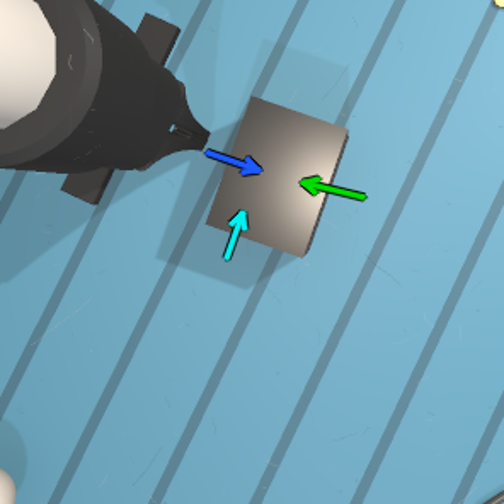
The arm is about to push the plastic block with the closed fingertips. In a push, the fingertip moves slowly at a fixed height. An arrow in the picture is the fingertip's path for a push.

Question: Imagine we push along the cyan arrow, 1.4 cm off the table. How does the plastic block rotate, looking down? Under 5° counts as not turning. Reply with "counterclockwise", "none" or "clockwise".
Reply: clockwise
